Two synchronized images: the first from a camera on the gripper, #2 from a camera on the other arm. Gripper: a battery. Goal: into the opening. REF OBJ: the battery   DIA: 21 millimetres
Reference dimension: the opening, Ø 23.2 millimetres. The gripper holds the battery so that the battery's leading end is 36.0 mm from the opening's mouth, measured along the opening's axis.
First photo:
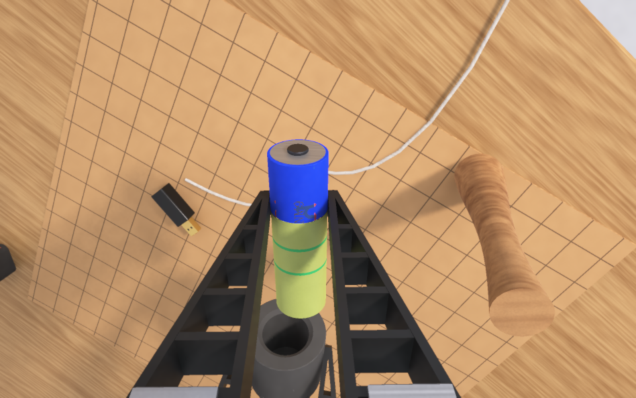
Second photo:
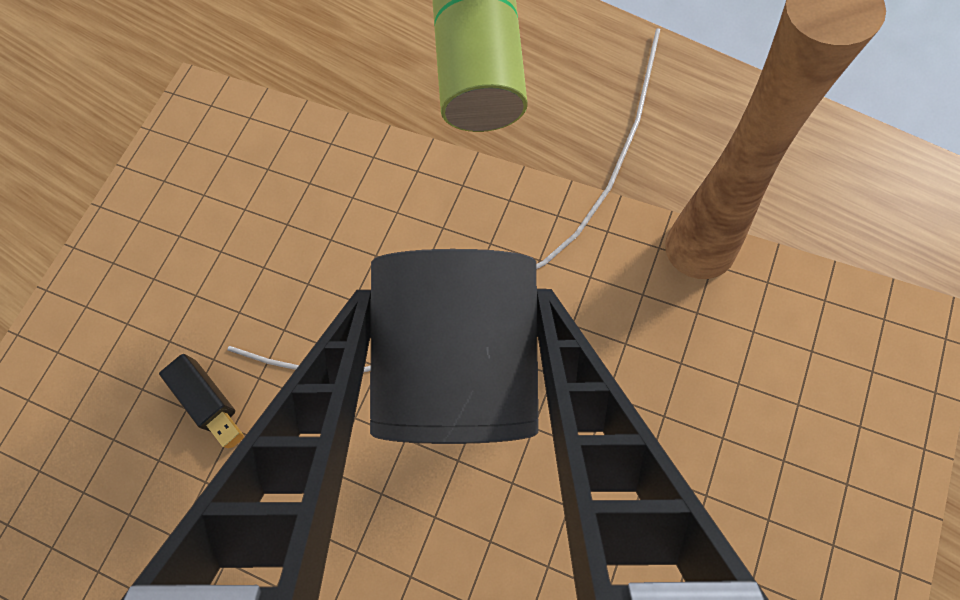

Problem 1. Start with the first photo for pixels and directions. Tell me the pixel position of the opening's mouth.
[285, 331]
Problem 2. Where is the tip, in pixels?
[301, 300]
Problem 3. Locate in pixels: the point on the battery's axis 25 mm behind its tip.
[300, 254]
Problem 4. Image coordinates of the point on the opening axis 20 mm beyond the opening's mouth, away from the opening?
[285, 308]
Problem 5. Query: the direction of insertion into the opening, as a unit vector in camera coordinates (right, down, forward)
[-0.04, 0.73, 0.68]
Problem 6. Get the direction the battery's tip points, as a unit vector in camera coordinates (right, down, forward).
[0.00, 0.84, 0.54]
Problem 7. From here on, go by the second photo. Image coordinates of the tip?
[484, 110]
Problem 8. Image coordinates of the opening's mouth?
[454, 262]
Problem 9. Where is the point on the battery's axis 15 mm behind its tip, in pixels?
[479, 56]
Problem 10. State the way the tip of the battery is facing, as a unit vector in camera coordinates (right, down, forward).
[0.08, 0.97, -0.25]
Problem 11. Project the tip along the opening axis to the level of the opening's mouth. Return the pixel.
[485, 258]
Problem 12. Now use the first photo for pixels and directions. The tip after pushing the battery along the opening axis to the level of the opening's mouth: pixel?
[299, 343]
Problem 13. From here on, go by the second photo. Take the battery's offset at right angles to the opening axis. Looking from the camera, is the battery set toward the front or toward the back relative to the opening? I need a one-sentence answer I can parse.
It is set toward the front.
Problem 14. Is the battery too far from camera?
No
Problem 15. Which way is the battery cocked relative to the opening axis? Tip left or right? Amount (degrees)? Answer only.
right, 4 degrees
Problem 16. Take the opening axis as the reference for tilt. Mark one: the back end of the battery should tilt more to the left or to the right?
right
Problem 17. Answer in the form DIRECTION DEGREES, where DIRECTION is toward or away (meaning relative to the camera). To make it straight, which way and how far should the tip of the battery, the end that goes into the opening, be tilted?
away 10
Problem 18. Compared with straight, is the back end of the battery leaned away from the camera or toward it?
Away from the camera
